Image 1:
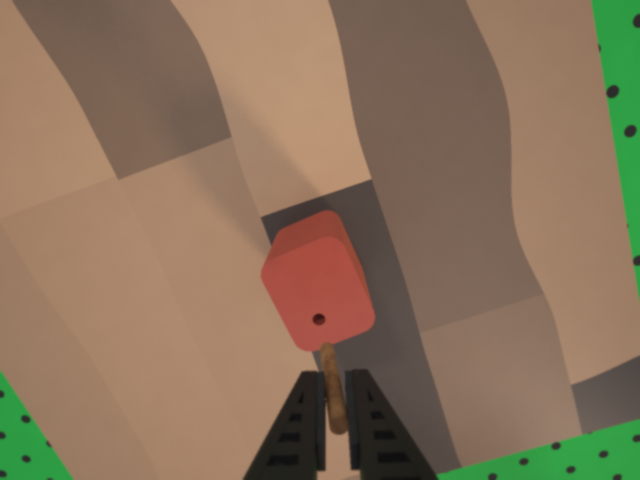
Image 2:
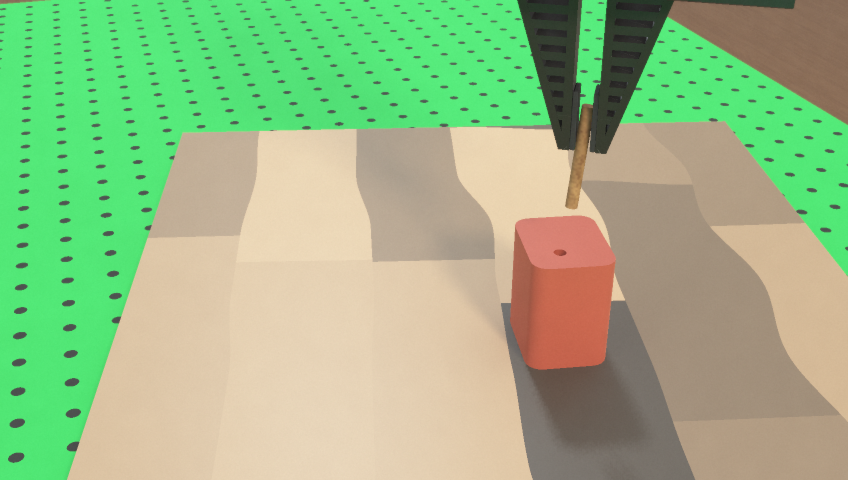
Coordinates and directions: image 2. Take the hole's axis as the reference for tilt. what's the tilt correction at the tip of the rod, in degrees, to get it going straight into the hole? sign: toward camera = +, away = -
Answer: -5°

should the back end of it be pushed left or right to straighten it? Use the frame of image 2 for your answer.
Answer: left

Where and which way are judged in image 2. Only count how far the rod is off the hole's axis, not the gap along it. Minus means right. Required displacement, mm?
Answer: 2.6 mm
